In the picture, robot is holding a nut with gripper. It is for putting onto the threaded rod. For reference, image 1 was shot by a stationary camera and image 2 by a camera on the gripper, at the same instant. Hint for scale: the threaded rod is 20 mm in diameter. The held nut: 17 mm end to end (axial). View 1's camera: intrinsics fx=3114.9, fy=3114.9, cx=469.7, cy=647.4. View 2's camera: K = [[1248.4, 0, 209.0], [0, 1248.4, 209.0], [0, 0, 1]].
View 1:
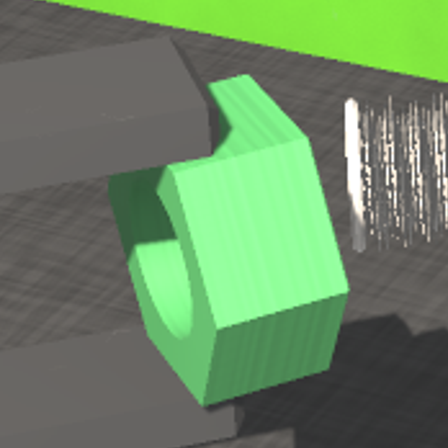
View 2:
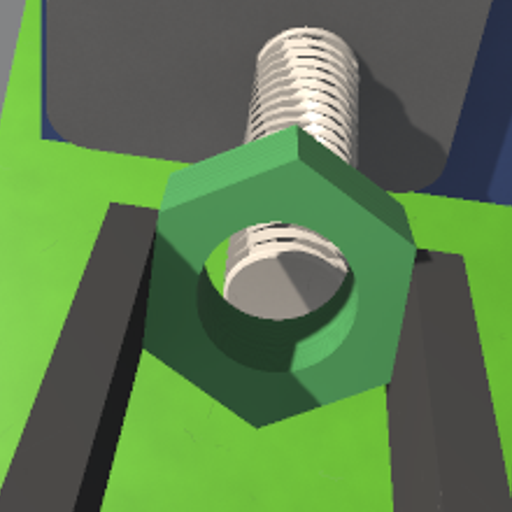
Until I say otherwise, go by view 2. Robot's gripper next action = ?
Tilt the nut's back end 2° left and 23° to the far side, pivoting on its leading end. Shift the nut 2.0 mm right and 16.5 mm to the far side. Then push it straight on.

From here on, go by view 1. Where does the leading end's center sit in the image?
(290, 222)

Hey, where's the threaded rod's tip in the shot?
(349, 176)

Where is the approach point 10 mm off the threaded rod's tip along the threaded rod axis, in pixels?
(270, 180)

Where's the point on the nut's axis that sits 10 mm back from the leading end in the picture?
(214, 243)

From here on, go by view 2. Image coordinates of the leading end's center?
(276, 252)

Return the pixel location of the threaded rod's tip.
(286, 300)

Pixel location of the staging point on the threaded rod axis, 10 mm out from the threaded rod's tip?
(281, 348)

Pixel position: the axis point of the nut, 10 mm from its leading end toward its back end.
(276, 278)

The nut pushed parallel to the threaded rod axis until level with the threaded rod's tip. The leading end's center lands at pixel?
(280, 217)

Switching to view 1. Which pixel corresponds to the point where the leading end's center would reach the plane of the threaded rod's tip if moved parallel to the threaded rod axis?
(349, 219)
